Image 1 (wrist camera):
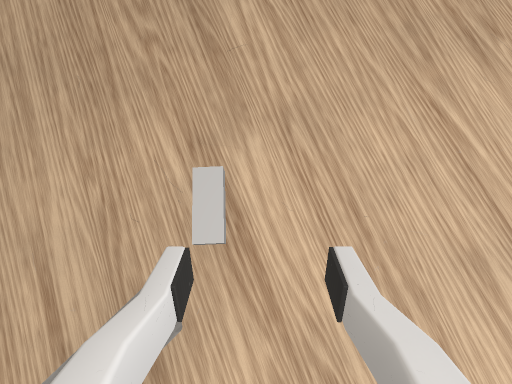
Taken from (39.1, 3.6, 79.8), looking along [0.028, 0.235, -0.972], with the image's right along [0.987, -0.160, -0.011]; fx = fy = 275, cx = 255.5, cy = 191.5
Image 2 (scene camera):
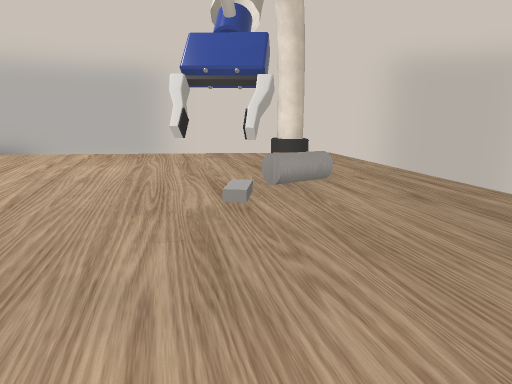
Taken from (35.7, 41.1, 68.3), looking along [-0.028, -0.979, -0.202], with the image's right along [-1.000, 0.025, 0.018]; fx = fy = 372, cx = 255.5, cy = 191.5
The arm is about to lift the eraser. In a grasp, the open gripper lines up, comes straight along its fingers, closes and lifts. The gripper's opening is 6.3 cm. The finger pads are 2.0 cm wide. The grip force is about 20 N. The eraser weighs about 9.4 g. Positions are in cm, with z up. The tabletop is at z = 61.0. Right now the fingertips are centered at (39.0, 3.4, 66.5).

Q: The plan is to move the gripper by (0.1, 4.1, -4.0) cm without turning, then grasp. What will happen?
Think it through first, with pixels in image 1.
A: Open fingertips: (201, 197) and (299, 197)
Their height above the table: 1.5 cm
Way in: a finger hits the eraser at (192, 213).
Answer: A finger hits the eraser on the way in.
